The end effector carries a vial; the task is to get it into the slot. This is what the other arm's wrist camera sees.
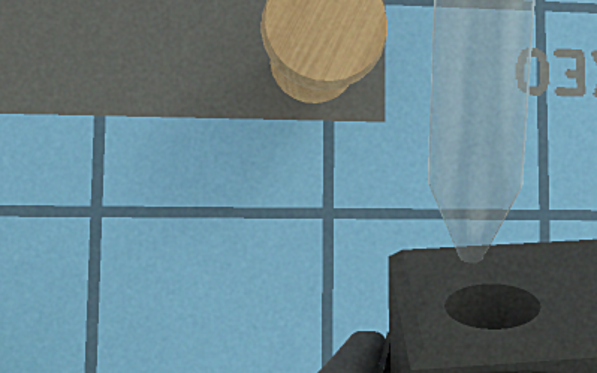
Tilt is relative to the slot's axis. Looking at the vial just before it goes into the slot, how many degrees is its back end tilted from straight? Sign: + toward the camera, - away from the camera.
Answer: +2°

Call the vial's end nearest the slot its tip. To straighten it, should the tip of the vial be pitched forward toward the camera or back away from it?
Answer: The tip should be pitched forward toward the camera.

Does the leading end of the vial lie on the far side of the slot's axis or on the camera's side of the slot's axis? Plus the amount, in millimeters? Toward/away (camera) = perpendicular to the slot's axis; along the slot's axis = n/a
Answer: camera's side, 2 mm

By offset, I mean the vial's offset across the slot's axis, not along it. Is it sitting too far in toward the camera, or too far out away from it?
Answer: Too far in toward the camera

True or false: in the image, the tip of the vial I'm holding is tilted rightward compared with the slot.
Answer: False
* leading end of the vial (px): [471, 257]
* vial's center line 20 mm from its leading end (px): [481, 54]
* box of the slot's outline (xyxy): [444, 283, 540, 329]
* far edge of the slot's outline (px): [492, 283]
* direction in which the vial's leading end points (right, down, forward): [-0.05, 0.92, 0.39]
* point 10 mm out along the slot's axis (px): [494, 210]
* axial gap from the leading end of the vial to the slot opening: 6 mm
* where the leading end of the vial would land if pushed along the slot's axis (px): [470, 314]
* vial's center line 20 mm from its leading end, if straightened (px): [474, 51]
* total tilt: 3°
